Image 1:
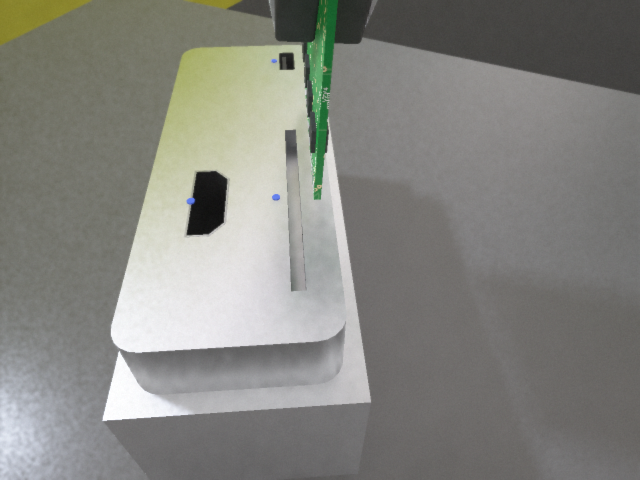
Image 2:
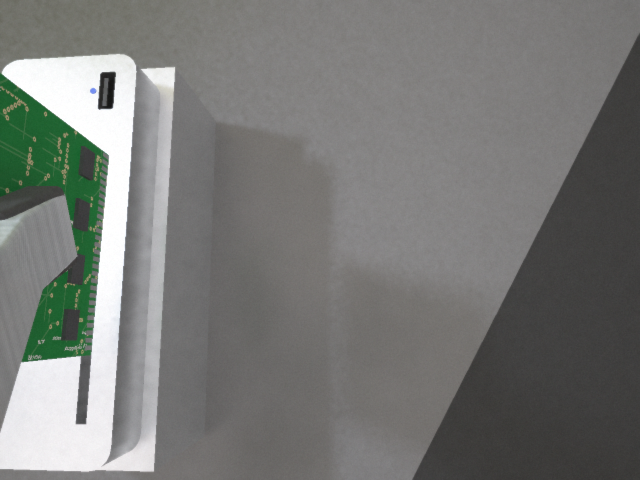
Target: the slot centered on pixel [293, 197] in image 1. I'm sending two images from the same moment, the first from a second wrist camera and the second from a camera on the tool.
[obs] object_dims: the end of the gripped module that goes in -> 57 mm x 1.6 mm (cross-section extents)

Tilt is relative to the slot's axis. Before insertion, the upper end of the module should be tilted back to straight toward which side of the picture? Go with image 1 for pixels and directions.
Left
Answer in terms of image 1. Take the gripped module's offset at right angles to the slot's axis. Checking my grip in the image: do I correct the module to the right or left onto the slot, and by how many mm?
Left, 4.9 mm
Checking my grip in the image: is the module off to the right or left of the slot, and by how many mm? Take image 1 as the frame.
Right, 4.9 mm
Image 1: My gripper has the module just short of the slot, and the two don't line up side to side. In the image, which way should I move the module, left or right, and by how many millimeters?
Left, 4.9 mm
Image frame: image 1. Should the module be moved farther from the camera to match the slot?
No
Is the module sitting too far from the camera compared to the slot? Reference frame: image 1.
Yes
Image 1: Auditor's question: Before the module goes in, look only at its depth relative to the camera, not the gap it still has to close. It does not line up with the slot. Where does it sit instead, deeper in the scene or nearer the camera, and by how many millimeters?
Deeper in the scene, 18.9 mm
